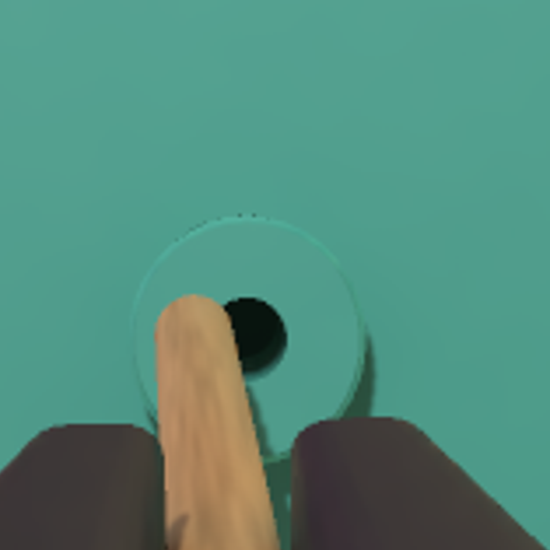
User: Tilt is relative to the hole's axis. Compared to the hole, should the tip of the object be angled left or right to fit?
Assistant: Right.

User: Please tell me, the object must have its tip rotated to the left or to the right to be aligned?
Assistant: To the right.

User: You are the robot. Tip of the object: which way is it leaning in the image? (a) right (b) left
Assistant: b

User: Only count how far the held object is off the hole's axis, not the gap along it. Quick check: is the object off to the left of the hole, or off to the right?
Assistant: It's off to the left.

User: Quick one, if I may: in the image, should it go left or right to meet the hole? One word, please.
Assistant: right

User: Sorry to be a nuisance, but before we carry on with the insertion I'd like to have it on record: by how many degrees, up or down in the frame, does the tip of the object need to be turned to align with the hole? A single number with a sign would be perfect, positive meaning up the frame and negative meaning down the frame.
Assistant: -8°

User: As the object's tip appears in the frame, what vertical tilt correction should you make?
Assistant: Tip tilted down

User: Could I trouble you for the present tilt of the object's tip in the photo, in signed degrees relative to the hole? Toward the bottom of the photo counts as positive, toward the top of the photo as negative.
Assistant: -8°
